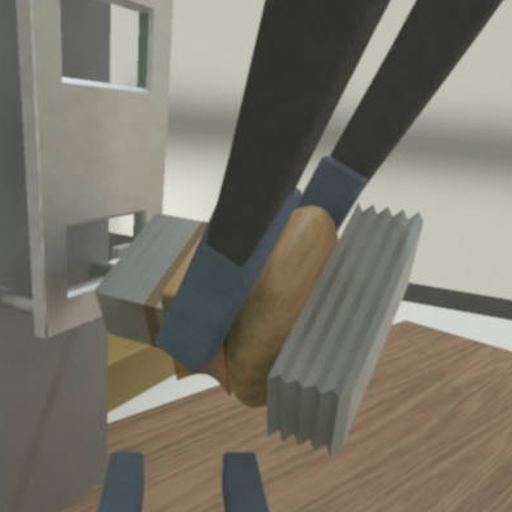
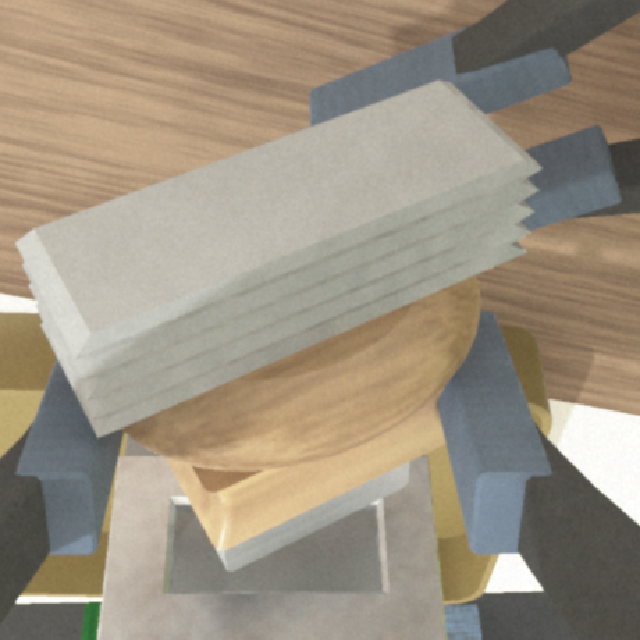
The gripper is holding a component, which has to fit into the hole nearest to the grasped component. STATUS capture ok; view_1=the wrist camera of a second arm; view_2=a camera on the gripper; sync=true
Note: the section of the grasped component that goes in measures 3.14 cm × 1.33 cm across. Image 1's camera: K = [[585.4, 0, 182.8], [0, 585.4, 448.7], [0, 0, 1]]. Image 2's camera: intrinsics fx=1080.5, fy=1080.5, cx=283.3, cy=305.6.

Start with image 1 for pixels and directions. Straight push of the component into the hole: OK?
Not yet. Swing the component's back end 3° toward the viewer, pivoting on its leading end. Twist it 28° clockwise, as seen from its back end. Shift the component 4 mm toward the top of the picture and 3 mm away from the viewer. Then slide it straight in.
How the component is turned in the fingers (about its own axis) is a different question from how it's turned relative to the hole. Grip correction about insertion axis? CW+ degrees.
+28°
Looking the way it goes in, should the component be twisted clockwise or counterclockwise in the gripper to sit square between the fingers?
It should be twisted clockwise in the gripper.
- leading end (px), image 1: [130, 271]
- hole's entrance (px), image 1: [109, 250]
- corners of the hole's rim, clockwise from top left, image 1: [68, 226], [144, 213], [142, 270], [70, 293]
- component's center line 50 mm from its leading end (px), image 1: [322, 316]
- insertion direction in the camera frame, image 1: [-0.88, -0.29, 0.38]
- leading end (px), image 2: [299, 498]
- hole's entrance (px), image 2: [276, 543]
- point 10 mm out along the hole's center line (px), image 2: [275, 512]
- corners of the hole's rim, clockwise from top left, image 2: [175, 501], [377, 501], [383, 588], [168, 588]
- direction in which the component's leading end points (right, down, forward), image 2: [0.04, 0.67, 0.74]
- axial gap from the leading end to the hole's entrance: 9 mm
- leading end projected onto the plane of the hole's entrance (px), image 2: [299, 526]
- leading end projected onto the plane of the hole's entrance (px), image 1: [101, 265]
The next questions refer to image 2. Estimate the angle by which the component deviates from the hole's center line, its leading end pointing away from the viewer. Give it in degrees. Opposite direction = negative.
-2
